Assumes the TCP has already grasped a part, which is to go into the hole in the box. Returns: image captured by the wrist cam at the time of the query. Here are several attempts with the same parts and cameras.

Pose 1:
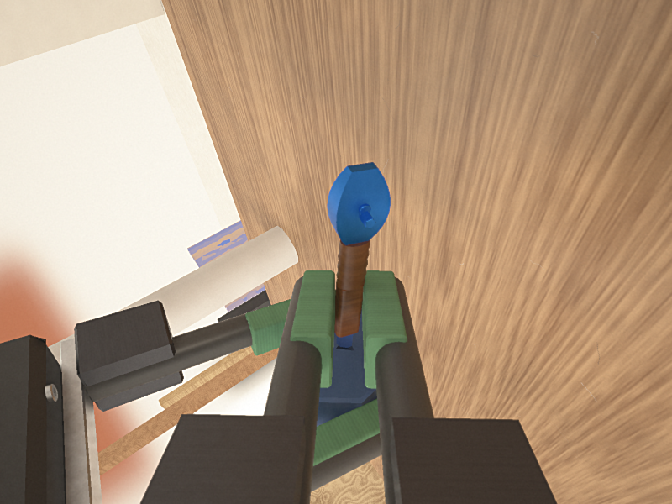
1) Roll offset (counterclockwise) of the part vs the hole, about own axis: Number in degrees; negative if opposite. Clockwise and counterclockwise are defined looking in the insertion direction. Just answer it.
-1
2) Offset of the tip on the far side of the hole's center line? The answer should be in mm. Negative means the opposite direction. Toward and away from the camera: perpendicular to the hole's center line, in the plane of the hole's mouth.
-1
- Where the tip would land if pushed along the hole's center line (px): [344, 348]
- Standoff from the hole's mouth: 2 mm

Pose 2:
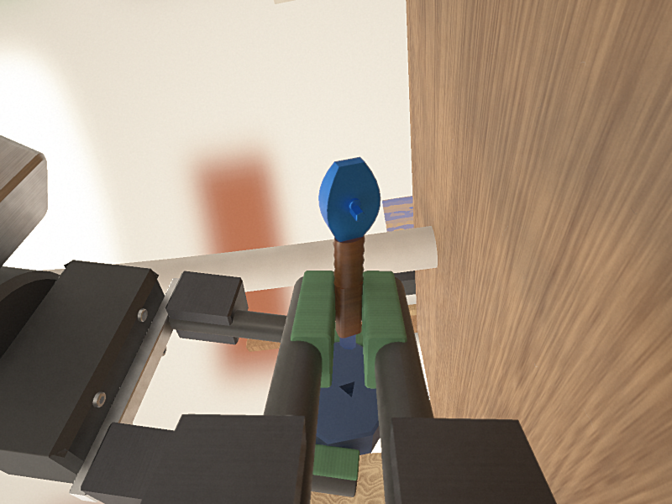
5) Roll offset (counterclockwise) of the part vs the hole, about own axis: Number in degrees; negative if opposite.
33
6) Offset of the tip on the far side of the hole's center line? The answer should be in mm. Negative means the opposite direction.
3
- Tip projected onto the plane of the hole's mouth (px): [349, 380]
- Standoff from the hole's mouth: 24 mm

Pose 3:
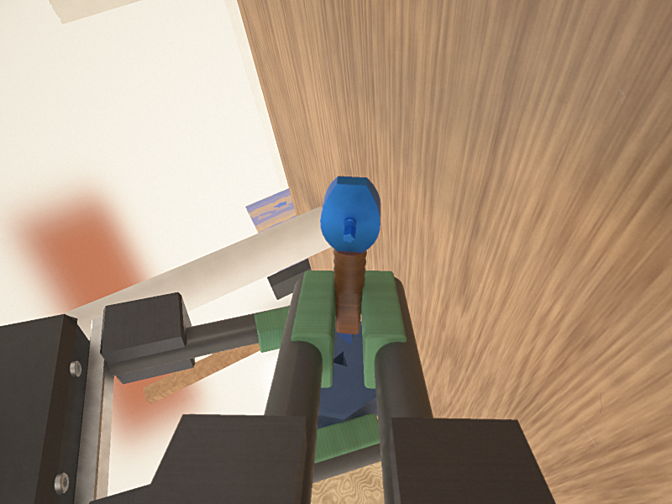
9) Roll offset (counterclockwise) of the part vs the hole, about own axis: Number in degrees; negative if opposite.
-17
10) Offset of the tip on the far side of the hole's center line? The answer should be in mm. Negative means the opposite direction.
1
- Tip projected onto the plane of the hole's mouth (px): [347, 356]
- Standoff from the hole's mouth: 11 mm

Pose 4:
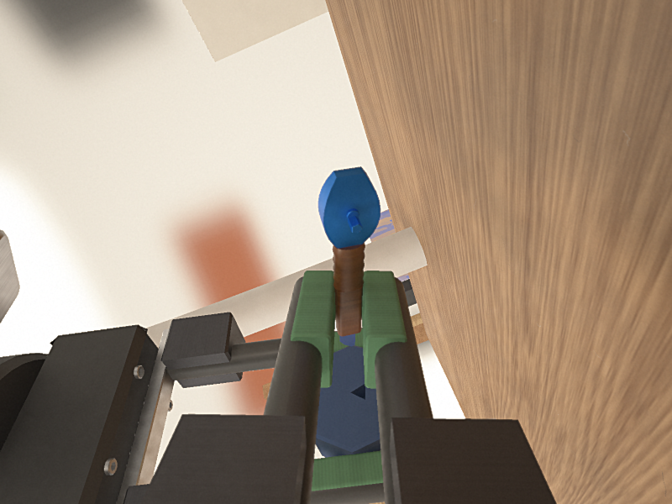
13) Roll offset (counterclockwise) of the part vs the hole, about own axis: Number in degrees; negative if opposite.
15
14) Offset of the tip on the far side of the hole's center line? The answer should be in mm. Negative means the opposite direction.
6
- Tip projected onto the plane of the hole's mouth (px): [358, 376]
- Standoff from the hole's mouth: 22 mm

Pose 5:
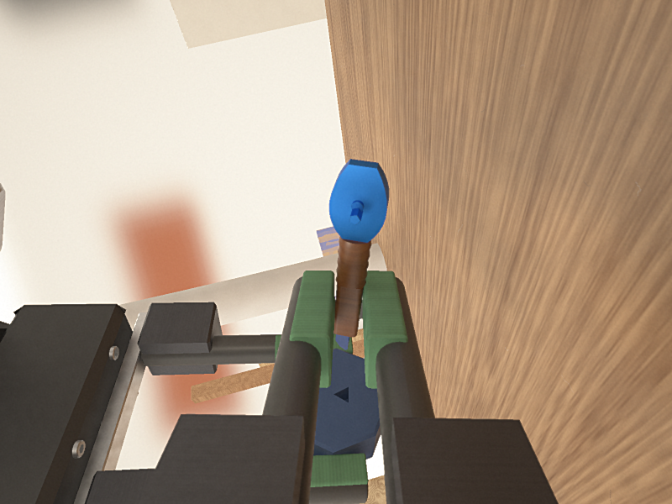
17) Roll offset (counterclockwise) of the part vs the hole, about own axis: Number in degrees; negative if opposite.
-9
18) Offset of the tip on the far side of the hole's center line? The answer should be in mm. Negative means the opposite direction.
3
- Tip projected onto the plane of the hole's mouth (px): [343, 386]
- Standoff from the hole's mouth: 25 mm

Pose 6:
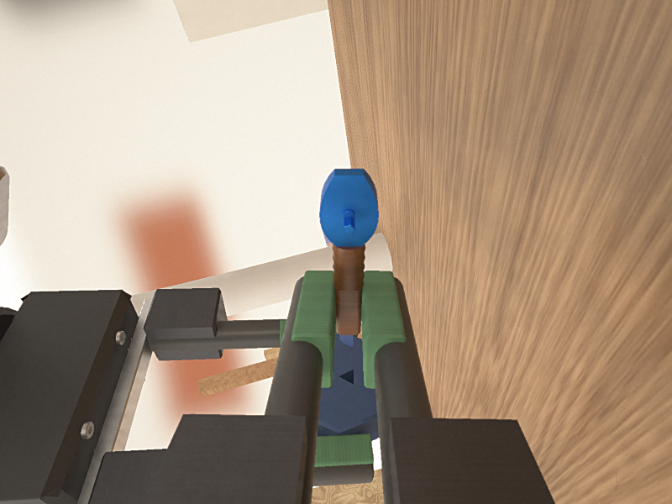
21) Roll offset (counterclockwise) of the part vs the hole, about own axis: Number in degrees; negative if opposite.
0
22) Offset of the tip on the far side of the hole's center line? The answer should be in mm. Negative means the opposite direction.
0
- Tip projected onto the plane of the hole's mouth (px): [348, 376]
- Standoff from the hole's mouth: 21 mm

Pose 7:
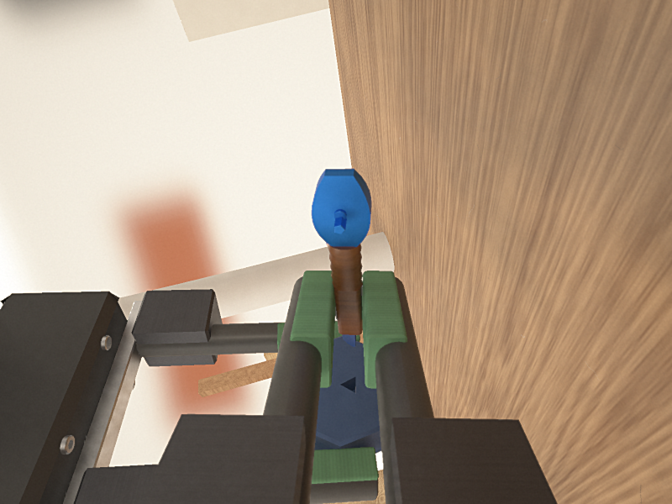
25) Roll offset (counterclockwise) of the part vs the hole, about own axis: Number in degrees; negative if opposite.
-4
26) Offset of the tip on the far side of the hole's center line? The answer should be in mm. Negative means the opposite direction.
7
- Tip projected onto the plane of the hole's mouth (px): [351, 366]
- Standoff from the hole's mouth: 14 mm
